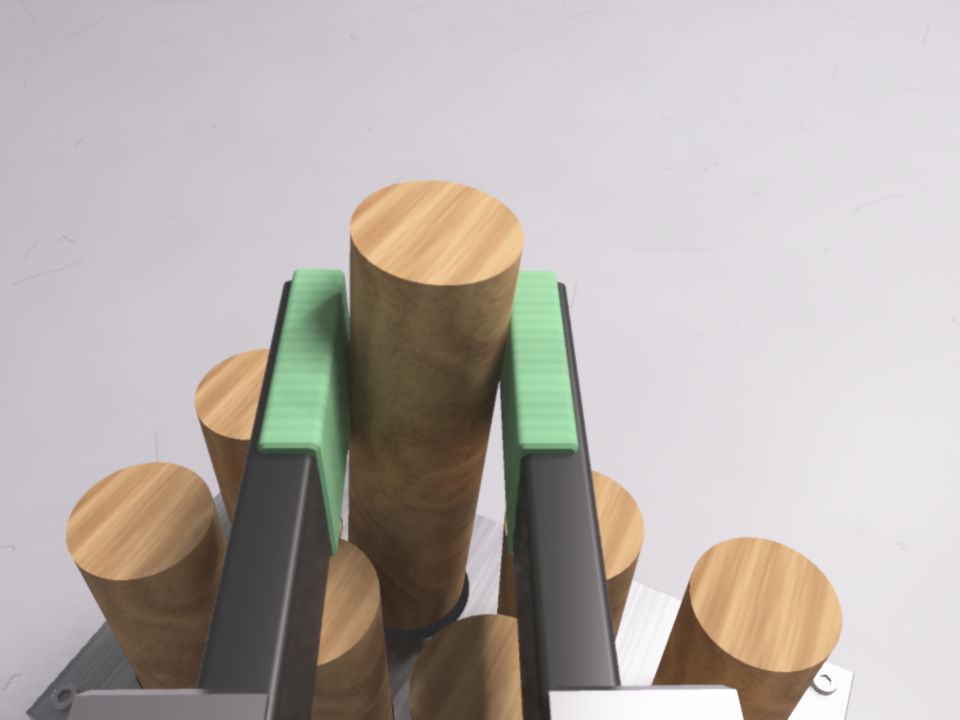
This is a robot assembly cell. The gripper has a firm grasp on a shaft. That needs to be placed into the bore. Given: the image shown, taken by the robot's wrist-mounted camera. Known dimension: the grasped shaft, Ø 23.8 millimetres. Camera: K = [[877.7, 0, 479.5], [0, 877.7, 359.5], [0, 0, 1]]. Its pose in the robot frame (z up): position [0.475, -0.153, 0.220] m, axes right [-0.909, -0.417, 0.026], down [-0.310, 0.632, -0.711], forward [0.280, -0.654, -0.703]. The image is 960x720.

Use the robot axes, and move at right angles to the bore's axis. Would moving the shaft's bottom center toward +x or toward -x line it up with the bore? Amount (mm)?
+x, 1 mm

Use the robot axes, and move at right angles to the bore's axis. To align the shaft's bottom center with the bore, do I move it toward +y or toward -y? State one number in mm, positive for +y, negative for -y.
-4

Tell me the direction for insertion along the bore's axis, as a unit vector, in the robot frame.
[0.00, 0.00, -1.00]

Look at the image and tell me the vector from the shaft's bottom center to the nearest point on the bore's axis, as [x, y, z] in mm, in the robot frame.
[0.5, -3.7, 0.0]

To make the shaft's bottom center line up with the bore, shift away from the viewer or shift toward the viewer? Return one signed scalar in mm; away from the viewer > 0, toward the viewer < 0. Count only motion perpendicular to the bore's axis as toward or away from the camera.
3

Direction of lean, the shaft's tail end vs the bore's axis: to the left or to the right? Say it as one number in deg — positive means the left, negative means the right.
-5

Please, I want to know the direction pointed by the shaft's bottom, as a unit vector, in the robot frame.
[0.07, 0.04, -1.00]

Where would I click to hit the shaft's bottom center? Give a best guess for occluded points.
[406, 576]

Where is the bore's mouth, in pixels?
[413, 587]

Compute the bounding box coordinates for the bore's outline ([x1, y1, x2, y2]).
[357, 540, 469, 639]

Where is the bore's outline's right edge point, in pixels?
[469, 583]

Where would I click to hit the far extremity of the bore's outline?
[410, 540]

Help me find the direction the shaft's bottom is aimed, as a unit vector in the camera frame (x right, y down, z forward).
[-0.11, 0.71, 0.70]

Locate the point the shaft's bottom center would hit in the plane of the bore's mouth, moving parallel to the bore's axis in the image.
[407, 602]
